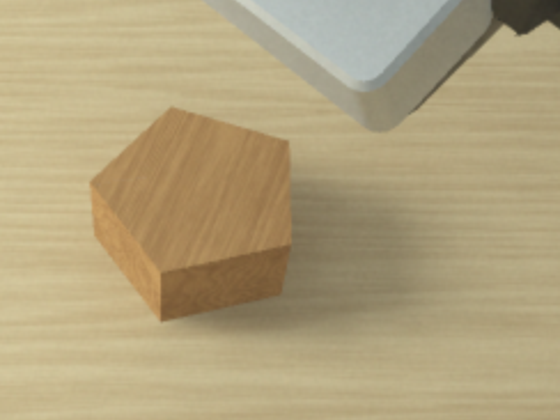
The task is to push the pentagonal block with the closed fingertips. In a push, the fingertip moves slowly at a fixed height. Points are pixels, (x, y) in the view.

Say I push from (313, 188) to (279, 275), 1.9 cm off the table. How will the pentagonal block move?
It slides, and turns clockwise by about 15° (seen from above).
